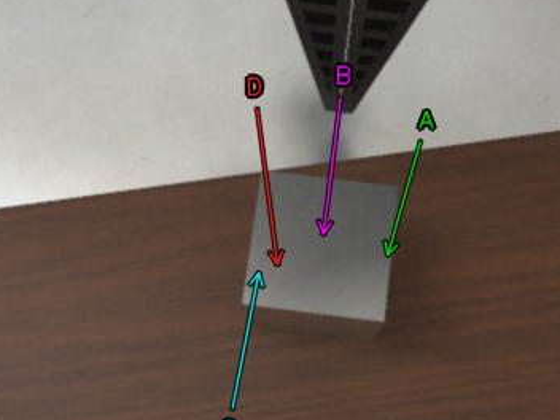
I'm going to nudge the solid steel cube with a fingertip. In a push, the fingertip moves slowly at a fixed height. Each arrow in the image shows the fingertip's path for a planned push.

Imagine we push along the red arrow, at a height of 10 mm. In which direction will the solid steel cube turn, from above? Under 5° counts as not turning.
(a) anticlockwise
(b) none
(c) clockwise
a
